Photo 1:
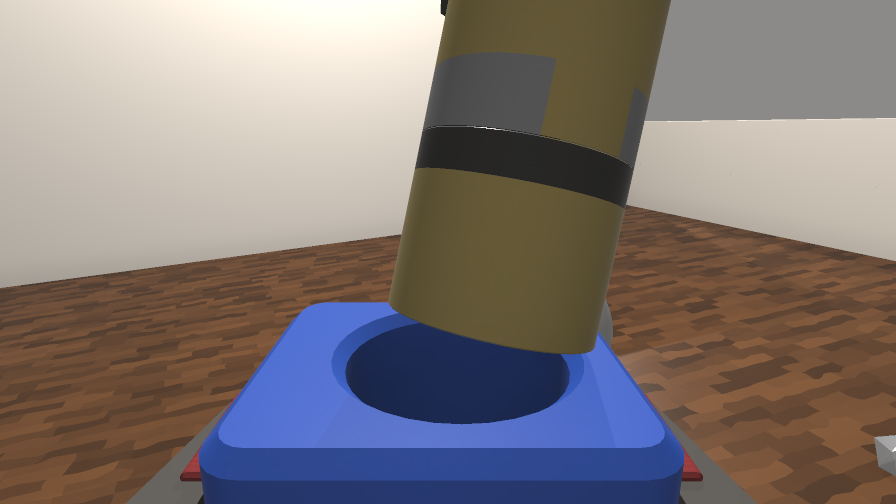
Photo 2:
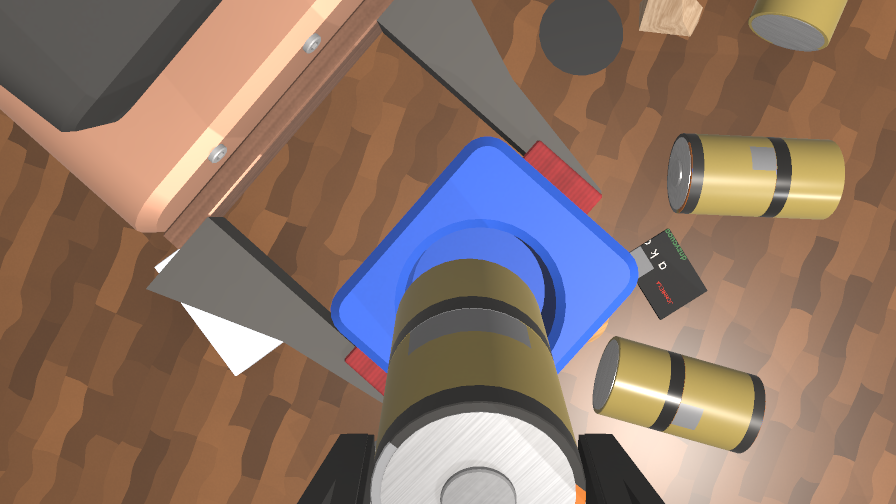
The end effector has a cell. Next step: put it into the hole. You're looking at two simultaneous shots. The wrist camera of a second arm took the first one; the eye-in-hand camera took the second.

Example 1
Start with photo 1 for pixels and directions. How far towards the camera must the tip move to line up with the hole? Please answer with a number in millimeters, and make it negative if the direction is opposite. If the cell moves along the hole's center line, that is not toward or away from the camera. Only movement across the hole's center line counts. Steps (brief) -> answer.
Tip at (489, 322), hole at (456, 351)
Gap along the axis ≈ 4.6 mm
Pushed straight in, it lands at (488, 349)
Its miss has a component of 3.4 px farther from the camera
Scale that way ≈ 2.76 px/mm
Offset = 3.4 / 2.76 = 1.2 mm
Answer: +1.2

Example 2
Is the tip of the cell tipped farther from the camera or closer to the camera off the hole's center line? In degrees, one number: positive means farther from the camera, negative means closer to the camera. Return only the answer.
-13

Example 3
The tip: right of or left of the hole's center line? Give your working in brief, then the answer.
Tip at (489, 322), hole at (456, 351)
Gap along the axis ≈ 4.6 mm
Pushed straight in, it lands at (488, 349)
Its miss has a component of 31.3 px right
Scale that way ≈ 6.19 px/mm
Offset = 31.3 / 6.19 = 5.1 mm
Answer: Right

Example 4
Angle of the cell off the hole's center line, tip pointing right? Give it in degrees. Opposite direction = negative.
-11
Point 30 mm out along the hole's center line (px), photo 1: (458, 163)
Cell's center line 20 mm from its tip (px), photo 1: (514, 200)
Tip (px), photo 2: (468, 326)
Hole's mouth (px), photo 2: (480, 304)
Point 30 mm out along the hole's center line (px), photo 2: (482, 323)
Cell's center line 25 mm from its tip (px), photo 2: (471, 380)
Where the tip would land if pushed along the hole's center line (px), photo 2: (468, 323)

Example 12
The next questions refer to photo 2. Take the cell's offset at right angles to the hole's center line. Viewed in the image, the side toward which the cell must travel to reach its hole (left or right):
Right

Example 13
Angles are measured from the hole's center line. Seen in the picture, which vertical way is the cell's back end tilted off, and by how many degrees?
Down, 17°

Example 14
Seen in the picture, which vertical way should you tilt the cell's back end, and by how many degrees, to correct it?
Up, 17°
